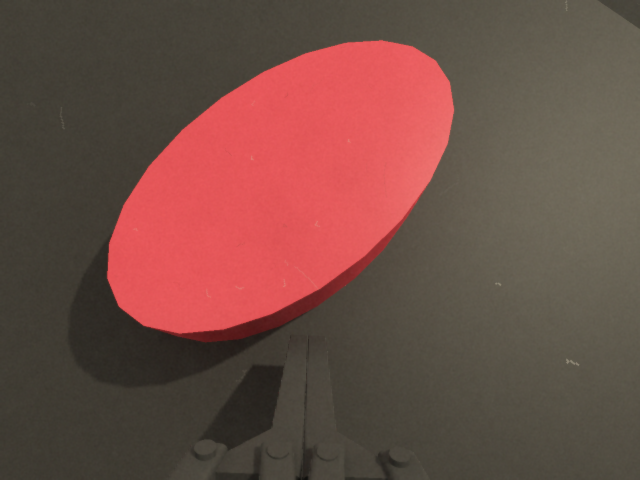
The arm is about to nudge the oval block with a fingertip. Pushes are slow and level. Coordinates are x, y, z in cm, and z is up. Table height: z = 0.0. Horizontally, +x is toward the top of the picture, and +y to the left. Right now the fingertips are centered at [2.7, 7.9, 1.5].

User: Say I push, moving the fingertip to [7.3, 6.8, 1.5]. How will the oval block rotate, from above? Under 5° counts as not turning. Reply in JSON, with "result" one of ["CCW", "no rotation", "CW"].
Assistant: {"result": "CCW"}

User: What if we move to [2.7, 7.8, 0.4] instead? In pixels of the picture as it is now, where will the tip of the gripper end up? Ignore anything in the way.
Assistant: [310, 367]

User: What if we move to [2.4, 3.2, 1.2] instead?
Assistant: [449, 374]

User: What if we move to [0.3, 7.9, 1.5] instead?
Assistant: [306, 445]

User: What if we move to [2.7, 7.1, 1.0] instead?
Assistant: [332, 366]
